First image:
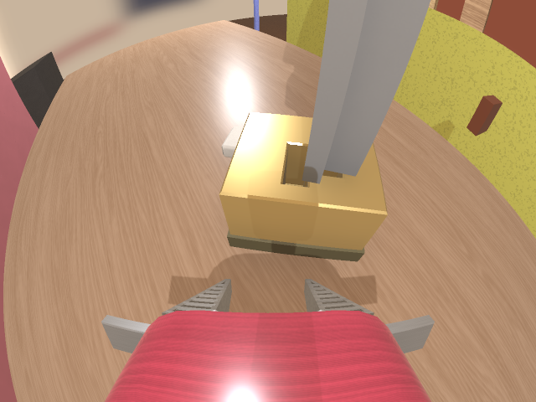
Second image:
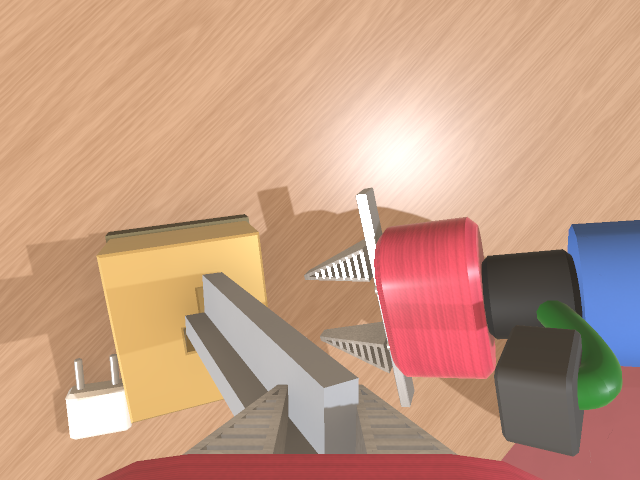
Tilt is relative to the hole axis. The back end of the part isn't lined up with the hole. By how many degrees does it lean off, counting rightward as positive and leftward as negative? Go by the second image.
+9°

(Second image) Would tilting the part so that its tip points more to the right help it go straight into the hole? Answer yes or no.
yes

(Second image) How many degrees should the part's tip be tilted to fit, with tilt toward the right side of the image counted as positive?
9°

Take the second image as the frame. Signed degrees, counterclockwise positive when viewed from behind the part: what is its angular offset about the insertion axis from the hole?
-5

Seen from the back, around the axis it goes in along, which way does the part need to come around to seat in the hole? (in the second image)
Counterclockwise

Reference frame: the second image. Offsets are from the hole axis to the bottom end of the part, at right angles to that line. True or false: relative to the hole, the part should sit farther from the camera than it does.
True

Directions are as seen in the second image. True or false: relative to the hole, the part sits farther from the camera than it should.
False

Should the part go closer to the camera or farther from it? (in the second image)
Farther
